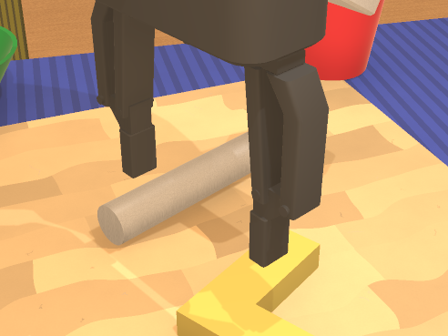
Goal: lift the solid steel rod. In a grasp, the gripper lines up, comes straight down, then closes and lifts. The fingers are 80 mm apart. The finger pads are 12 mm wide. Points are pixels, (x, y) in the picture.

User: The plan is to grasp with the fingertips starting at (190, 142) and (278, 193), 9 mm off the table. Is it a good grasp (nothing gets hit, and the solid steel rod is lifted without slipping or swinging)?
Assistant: Yes.
